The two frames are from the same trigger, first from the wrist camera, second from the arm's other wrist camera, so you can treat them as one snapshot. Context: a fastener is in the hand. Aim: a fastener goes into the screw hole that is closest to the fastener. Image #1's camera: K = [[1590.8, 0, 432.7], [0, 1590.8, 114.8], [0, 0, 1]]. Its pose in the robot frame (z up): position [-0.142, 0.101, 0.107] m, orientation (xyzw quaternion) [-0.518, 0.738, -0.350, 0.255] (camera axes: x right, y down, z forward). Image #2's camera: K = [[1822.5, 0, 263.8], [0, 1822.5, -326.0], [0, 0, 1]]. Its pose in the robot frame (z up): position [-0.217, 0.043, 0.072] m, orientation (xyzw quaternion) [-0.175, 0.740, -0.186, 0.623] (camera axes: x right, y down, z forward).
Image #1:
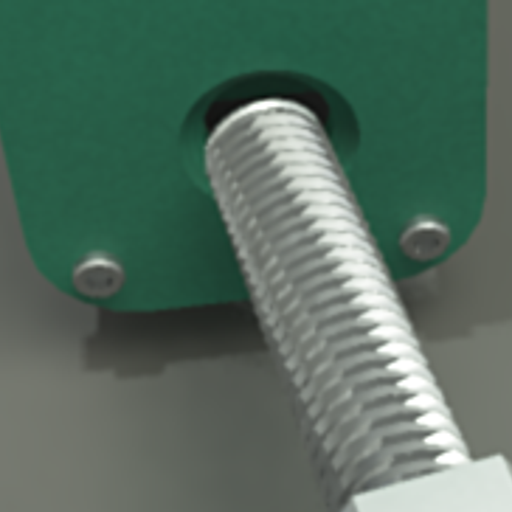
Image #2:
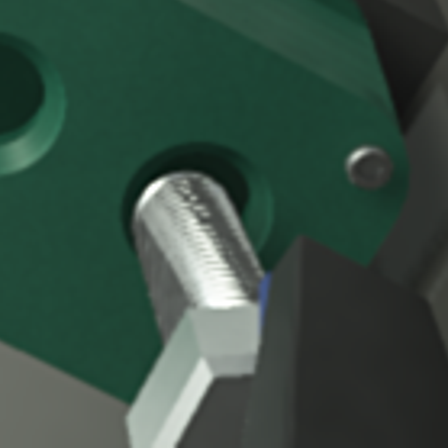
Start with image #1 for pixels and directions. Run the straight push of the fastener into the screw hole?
No. Swing the fastener's rear end 10 degrees left, pivoting on its tip. Shift the fastener 0.5 mm right and 1.2 mm farther from the camera. Then slide it straight in.
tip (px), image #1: (263, 147)
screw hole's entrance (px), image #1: (269, 142)
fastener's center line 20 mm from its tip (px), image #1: (332, 318)
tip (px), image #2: (184, 221)
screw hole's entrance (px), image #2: (197, 212)
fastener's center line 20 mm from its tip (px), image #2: (211, 300)
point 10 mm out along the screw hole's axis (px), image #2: (200, 265)
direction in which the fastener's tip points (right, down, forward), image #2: [-0.16, -0.04, 0.99]
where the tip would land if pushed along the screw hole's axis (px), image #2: (183, 211)
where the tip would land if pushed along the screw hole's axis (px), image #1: (262, 131)
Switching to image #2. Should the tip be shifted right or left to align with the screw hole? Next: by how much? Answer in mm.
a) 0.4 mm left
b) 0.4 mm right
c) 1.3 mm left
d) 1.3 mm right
d
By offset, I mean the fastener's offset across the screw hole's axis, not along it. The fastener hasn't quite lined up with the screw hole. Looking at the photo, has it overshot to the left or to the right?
It has overshot to the left.
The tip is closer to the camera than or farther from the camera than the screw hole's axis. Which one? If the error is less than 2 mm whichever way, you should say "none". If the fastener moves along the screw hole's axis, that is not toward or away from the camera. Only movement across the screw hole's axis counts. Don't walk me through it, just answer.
none
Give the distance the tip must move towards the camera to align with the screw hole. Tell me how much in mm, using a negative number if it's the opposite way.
-0.2
